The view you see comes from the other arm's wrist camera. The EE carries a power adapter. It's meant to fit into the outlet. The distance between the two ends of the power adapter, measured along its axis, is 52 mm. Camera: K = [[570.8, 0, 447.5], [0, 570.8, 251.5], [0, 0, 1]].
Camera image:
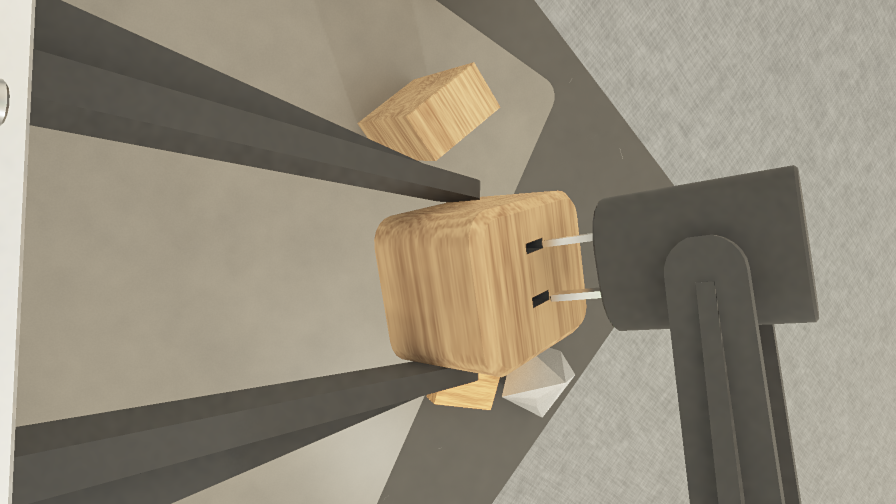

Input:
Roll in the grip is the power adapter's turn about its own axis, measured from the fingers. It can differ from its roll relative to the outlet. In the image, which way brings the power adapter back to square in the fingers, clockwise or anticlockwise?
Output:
clockwise
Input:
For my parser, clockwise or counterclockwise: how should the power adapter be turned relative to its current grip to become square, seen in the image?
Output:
clockwise
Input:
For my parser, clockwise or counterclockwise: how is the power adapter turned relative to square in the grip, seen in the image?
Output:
counterclockwise
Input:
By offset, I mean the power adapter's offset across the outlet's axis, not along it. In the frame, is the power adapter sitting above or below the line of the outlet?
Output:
Above
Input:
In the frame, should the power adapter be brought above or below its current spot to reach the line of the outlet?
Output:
Below
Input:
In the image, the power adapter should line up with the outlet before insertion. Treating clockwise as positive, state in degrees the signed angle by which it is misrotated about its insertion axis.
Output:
+5.5°
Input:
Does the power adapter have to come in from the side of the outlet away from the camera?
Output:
Yes
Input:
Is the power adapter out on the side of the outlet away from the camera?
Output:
Yes
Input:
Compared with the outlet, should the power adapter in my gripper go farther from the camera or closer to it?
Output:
It should go closer to the camera.
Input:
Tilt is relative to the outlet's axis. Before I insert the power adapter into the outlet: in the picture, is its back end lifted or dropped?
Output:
Lifted
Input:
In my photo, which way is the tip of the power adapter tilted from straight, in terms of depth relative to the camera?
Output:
Toward the camera
